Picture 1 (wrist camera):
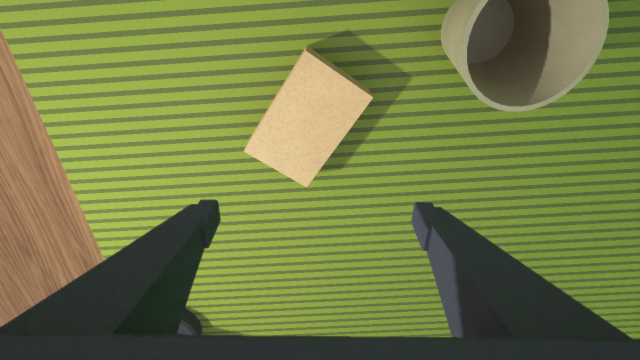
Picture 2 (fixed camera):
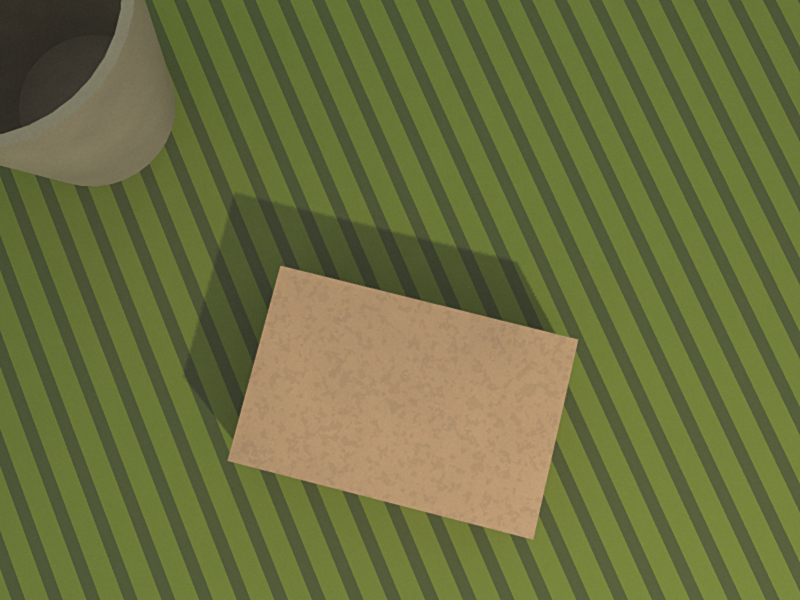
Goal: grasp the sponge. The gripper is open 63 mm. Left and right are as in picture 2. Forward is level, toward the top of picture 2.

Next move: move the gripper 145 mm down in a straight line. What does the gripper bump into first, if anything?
Nothing
